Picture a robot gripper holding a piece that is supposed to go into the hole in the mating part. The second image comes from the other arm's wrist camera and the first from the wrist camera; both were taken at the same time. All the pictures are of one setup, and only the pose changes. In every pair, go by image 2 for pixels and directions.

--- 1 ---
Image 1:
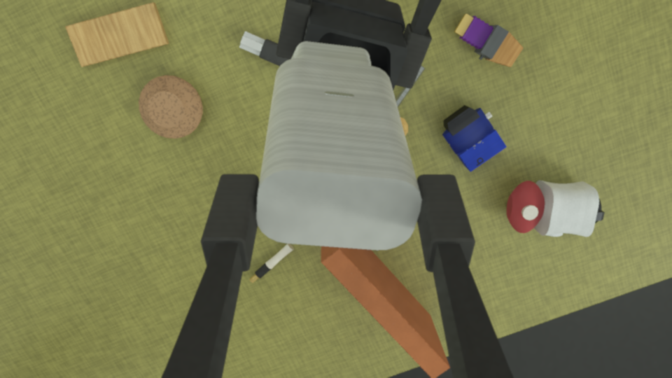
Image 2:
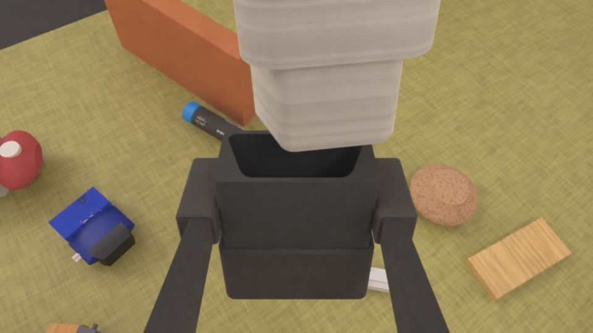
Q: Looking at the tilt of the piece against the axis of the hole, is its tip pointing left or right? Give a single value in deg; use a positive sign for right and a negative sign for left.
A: 2

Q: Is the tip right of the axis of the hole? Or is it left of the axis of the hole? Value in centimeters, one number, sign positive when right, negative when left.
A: 0.84

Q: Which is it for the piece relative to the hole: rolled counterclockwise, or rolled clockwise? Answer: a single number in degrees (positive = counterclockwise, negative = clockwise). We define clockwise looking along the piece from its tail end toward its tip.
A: 7
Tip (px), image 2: (330,126)
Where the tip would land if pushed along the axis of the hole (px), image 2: (329,154)

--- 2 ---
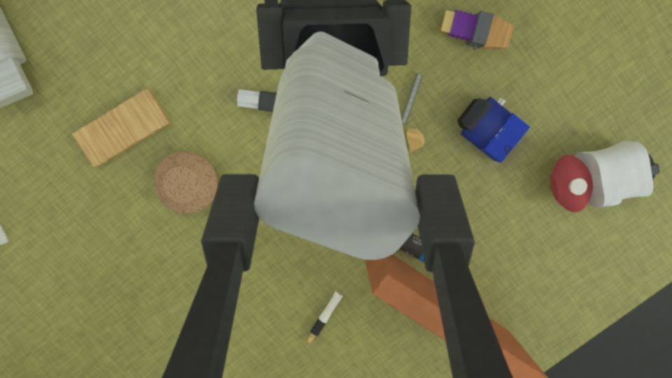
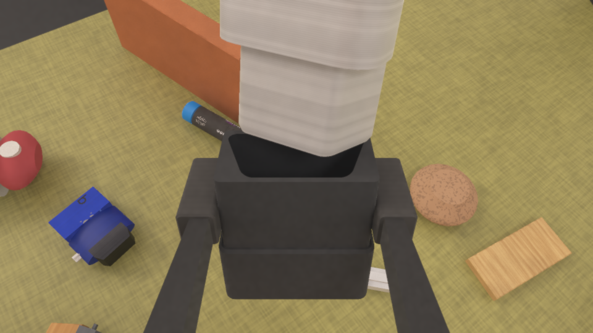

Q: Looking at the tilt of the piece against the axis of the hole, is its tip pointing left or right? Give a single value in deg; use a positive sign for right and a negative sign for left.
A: -5

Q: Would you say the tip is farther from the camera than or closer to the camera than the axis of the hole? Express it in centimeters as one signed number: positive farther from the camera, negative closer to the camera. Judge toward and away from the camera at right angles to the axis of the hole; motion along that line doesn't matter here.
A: 0.43

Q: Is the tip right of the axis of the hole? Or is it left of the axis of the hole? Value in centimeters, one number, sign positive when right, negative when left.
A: 0.00

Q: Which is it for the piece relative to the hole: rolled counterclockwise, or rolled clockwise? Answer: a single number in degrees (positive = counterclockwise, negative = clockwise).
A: -27
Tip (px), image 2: (296,132)
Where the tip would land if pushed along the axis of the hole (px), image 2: (296,144)

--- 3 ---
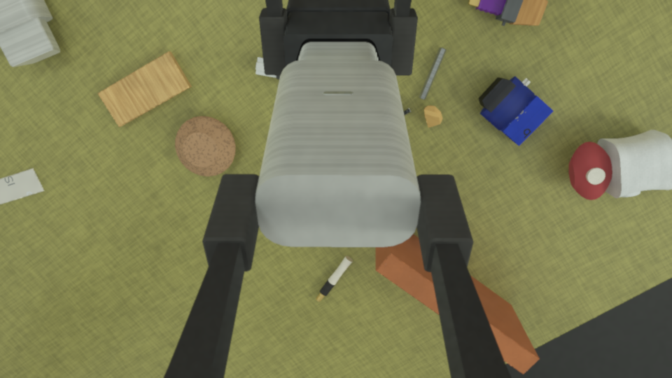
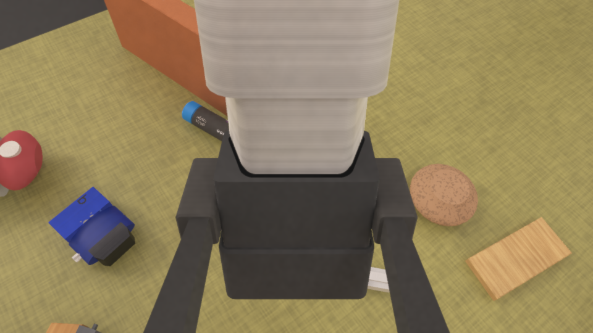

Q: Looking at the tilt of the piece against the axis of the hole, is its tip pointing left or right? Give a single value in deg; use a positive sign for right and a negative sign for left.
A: 0

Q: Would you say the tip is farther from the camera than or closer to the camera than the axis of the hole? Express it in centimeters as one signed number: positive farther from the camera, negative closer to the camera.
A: 0.04

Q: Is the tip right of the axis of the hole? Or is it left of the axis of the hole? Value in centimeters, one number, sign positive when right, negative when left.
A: 0.00

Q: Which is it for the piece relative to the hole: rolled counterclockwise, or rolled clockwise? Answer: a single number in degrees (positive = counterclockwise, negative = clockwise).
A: 0
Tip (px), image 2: (296,152)
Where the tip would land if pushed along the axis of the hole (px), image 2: (296,153)
